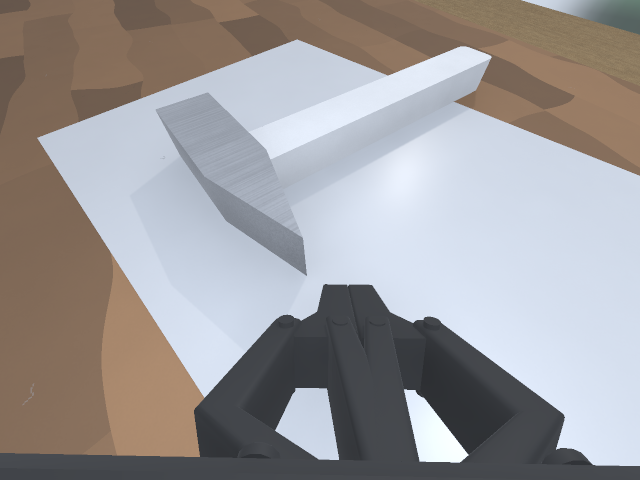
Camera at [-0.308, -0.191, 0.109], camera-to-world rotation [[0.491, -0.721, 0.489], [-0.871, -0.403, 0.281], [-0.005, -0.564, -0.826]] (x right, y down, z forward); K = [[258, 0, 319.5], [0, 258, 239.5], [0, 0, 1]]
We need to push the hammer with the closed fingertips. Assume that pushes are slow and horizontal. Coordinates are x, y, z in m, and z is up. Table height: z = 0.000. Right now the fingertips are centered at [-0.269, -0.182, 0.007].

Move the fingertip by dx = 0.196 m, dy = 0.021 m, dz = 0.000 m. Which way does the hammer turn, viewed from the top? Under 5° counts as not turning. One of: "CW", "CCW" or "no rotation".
CCW

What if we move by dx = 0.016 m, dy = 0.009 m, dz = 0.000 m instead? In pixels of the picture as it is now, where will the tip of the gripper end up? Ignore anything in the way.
[344, 264]

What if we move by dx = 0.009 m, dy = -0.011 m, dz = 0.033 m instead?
[400, 257]

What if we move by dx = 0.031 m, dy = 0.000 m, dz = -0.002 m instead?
[376, 249]
